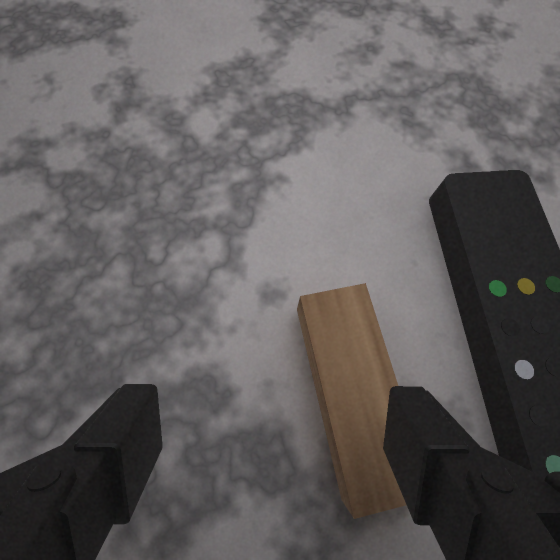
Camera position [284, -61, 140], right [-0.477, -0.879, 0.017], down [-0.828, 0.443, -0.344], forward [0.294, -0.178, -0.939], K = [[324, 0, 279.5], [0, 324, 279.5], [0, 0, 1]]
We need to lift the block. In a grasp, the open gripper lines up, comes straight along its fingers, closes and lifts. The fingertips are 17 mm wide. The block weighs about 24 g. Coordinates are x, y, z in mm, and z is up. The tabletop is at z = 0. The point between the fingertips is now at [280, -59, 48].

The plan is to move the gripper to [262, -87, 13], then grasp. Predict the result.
It's held firmly, and lifts cleanly.

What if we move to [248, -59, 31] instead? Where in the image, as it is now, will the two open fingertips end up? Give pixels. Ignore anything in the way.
[221, 521] and [431, 522]

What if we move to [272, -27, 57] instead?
[16, 536] and [297, 536]

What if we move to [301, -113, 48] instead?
[301, 261] and [490, 264]

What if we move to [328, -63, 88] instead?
[19, 177] and [330, 182]

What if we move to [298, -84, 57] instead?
[212, 303] and [434, 306]

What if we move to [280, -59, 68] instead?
[128, 422] and [417, 424]
